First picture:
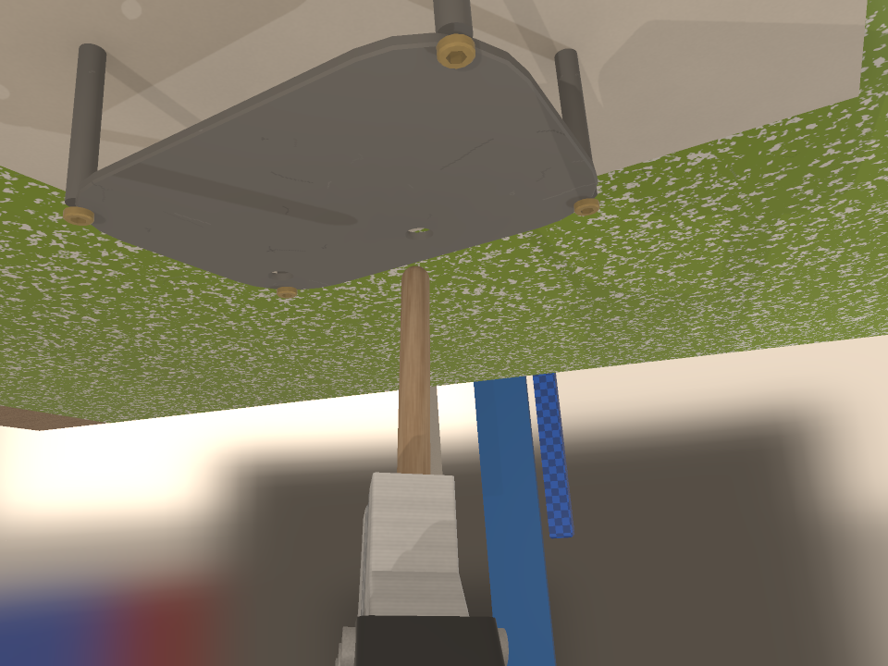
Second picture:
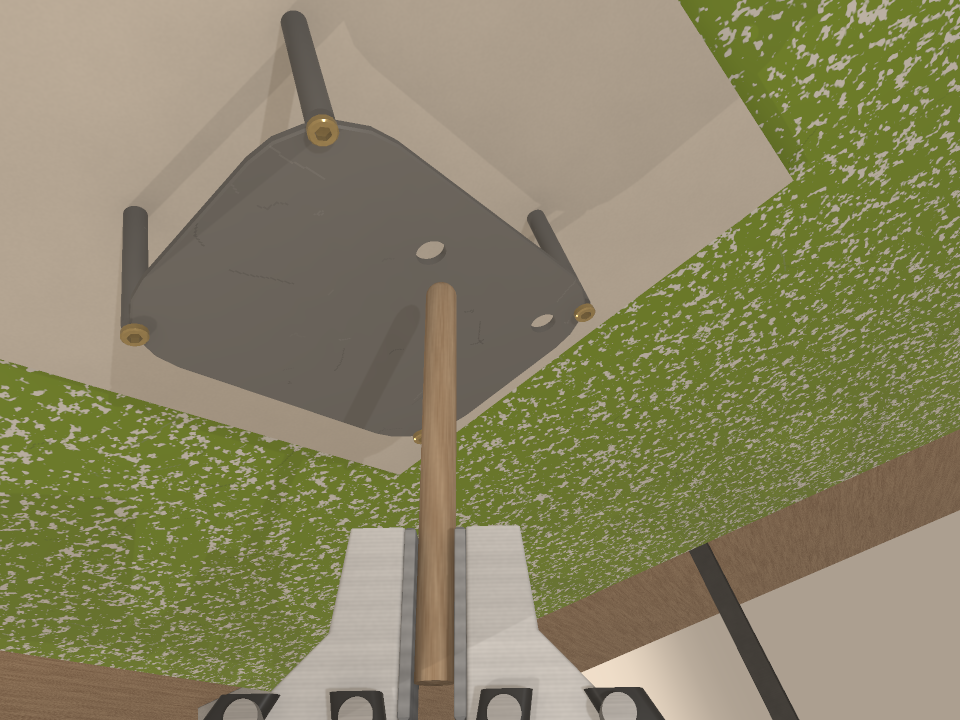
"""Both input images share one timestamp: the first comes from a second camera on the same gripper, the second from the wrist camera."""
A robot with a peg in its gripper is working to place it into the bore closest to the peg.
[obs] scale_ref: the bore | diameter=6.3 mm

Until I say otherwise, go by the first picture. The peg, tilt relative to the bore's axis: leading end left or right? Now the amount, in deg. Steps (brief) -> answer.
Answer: Leading end at (415, 268)
30 mm back along its center line: (414, 394)
If it were straight, that would be at (424, 407)
The difference has a component of 8.4 px left
At about 5.08 px/mm, that's 8.4 / 5.08 = 1.7 mm
Its back end leans asin(1.7 / 30) = 3° that way, so its leading end points right
Final answer: Right, 3°
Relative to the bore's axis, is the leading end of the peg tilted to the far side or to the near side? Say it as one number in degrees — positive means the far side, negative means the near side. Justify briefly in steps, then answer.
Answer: If it were straight, the peg would be seen about 69° from end-on
It's seen about 53° from end-on
Its back end leans 69 - 53 = 16° to the near side, so its leading end points to the far side
Final answer: 16
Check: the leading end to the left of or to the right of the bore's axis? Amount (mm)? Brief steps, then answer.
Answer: Leading end at (415, 268), bore at (419, 234)
Gap along the axis ≈ 8.1 mm
Pushed straight in, it lands at (413, 234)
Its miss has a component of 5.5 px left
Scale that way ≈ 4.58 px/mm
Offset = 5.5 / 4.58 = 1.2 mm
Final answer: Left, 1.2 mm
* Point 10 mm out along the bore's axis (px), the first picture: (421, 277)
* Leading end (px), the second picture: (441, 285)
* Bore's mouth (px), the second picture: (431, 253)
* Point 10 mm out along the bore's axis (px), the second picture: (443, 287)
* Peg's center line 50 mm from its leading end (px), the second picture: (437, 533)
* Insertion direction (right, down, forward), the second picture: [-0.28, -0.76, 0.59]
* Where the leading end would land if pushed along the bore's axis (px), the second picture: (431, 257)
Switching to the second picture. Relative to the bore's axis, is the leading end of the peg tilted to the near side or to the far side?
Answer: Near side
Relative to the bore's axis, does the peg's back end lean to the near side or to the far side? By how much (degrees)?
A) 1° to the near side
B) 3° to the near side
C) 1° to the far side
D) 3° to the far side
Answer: D
